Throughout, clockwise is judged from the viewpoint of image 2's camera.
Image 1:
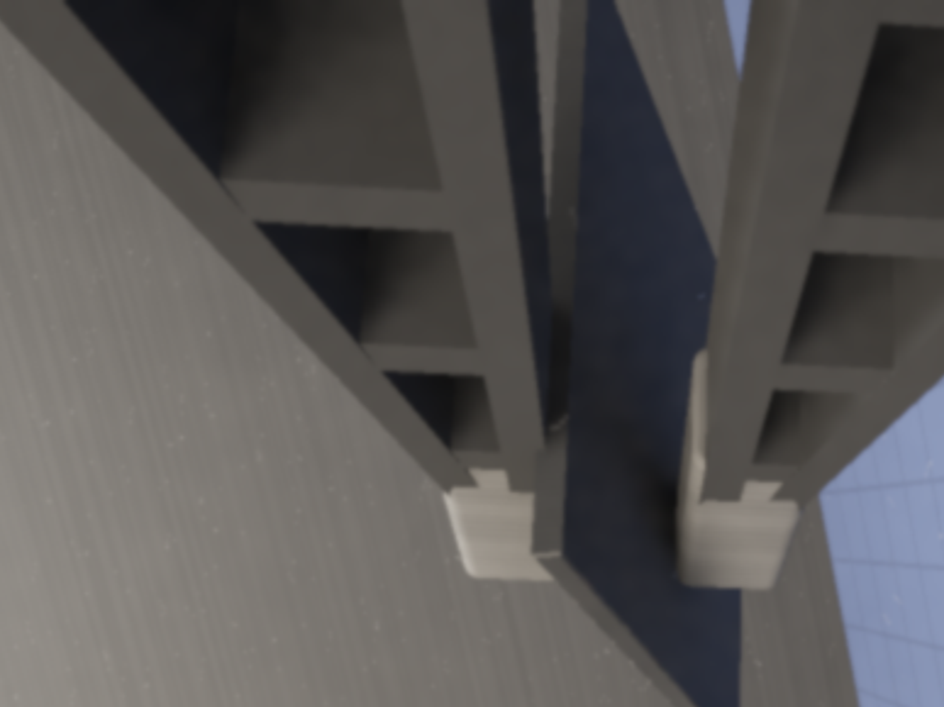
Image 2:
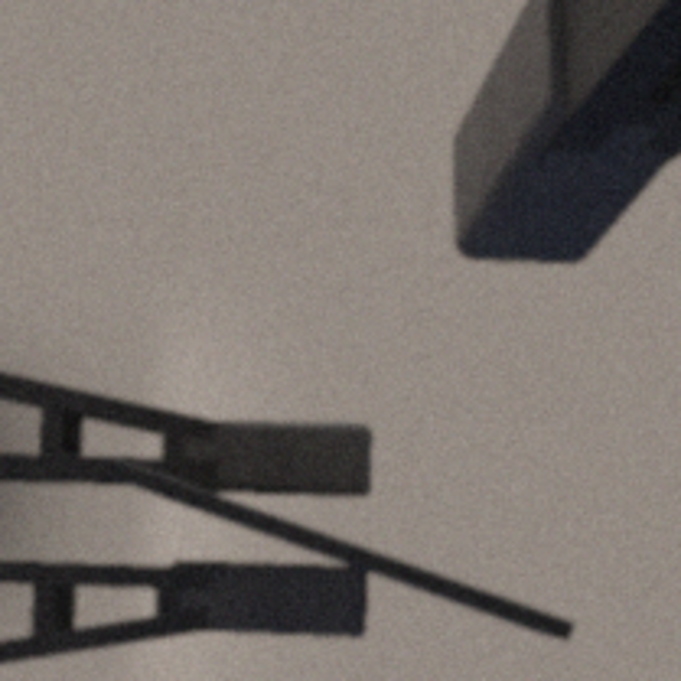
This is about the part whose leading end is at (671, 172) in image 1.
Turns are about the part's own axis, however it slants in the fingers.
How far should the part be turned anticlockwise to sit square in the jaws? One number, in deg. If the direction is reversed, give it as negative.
17.8
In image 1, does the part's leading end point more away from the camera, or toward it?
away
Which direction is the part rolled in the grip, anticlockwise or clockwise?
clockwise
